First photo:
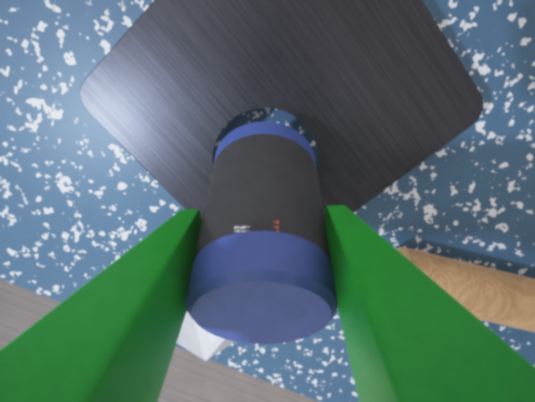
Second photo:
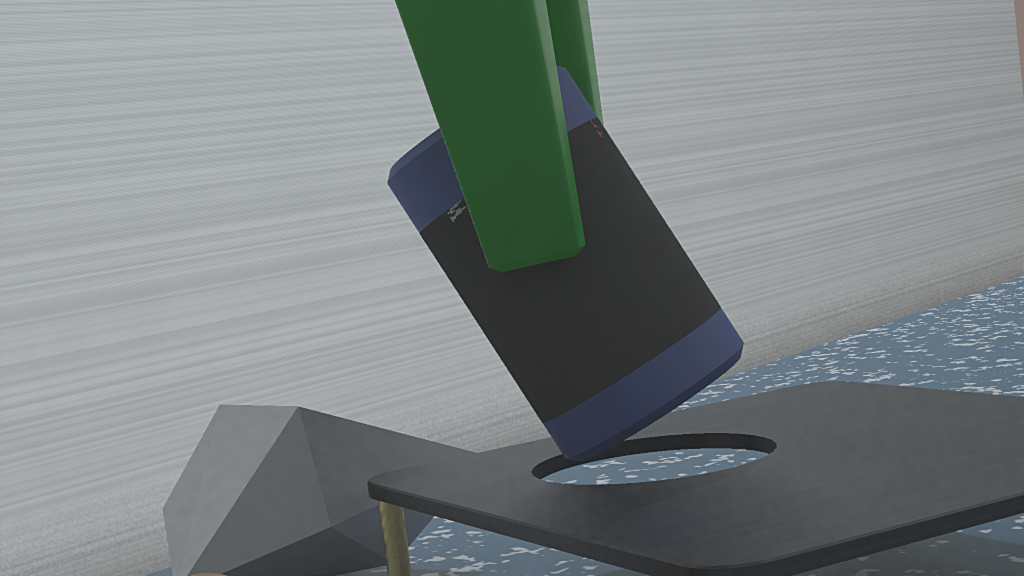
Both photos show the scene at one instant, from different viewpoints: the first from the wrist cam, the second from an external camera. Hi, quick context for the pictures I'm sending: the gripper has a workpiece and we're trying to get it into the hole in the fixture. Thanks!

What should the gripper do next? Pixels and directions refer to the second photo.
Tilt the workpiece's tail end 26 deg right and 3 deg towards the camera, pivoting on its leading end. Then slide it straight in.
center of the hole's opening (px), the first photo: (265, 163)
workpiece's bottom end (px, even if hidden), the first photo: (264, 162)
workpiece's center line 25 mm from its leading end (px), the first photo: (264, 203)
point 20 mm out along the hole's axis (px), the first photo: (263, 173)
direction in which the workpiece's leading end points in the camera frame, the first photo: [0.01, -0.71, 0.70]
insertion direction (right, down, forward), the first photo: [0.03, -0.32, 0.95]
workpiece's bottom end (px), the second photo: (659, 408)
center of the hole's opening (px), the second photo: (653, 457)
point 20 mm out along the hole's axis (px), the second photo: (641, 359)
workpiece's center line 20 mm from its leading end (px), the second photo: (605, 324)
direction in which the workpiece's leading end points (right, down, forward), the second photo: [0.54, 0.84, -0.01]
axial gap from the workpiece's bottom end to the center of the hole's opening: 9.9 mm
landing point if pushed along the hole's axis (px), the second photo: (665, 456)
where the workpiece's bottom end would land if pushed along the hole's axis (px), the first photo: (265, 157)
